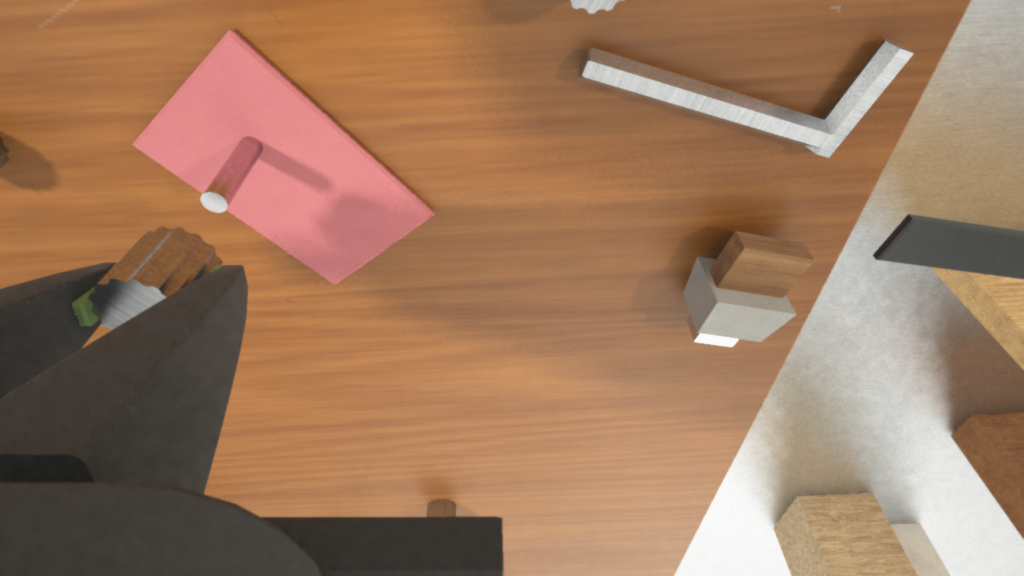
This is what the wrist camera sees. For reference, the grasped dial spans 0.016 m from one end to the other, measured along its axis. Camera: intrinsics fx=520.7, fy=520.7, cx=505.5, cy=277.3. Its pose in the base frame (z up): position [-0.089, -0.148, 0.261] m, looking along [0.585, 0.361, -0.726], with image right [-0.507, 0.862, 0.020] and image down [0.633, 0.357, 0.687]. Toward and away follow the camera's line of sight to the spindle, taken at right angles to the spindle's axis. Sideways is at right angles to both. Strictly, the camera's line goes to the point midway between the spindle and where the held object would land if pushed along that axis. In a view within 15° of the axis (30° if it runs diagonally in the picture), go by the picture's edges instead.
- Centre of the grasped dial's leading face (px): [182, 258]
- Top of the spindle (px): [214, 202]
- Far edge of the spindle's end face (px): [209, 210]
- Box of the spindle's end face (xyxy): [200, 192, 227, 212]
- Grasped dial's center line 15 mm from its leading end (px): [140, 310]
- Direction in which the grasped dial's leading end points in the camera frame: [-0.03, -0.61, 0.79]

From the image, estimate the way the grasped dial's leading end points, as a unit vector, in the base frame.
[0.09, 0.05, -0.99]

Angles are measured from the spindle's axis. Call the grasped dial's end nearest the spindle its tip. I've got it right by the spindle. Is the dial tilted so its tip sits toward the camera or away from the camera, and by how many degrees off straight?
Tip away from the camera, 5°

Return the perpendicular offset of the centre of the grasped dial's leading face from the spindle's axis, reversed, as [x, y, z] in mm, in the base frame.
[-4.1, 0.1, 0.0]

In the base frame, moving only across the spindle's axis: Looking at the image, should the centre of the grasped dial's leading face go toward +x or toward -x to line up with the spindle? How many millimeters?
-x, 4.1 mm

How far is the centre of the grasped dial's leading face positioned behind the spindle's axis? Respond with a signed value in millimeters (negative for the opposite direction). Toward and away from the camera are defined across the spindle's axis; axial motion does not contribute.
4.0
